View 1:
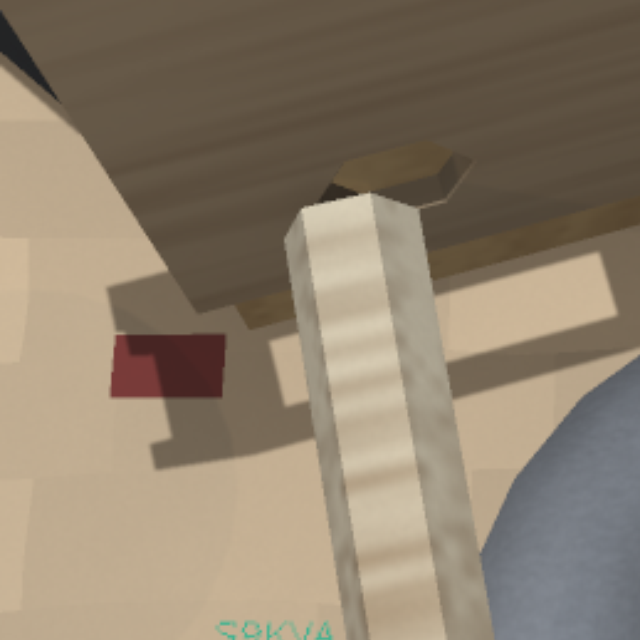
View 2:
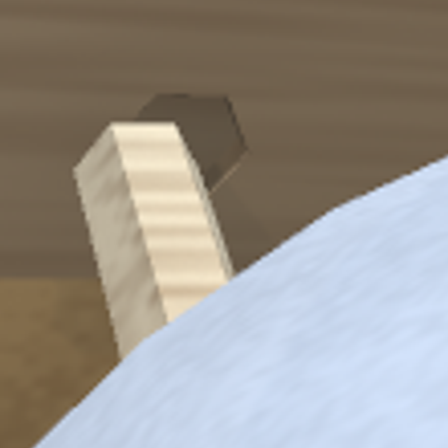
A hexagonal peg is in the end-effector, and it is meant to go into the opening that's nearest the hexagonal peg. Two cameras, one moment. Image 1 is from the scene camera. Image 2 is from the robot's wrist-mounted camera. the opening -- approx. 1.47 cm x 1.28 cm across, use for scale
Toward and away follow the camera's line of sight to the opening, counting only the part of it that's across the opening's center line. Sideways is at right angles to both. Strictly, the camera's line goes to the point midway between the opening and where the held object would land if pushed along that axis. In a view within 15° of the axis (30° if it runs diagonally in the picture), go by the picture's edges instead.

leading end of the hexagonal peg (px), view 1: [351, 224]
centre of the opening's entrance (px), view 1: [397, 182]
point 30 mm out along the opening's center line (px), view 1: [477, 480]
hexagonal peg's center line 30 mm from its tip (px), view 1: [402, 532]
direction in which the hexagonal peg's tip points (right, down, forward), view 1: [-0.21, -0.93, 0.30]
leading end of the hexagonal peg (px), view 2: [136, 169]
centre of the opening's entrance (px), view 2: [180, 150]
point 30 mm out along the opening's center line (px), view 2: [269, 338]
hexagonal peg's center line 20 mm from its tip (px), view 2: [173, 294]
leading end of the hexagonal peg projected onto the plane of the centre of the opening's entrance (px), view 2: [130, 156]
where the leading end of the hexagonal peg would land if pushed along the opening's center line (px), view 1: [345, 200]
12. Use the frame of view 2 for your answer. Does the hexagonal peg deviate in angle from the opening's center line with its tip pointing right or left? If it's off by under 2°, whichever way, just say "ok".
right
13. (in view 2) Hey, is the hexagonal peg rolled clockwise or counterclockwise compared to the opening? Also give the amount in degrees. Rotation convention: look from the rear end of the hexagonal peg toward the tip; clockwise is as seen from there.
counterclockwise, 4.8°
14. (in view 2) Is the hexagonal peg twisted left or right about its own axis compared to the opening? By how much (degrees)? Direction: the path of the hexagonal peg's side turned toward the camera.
left, 4.8°
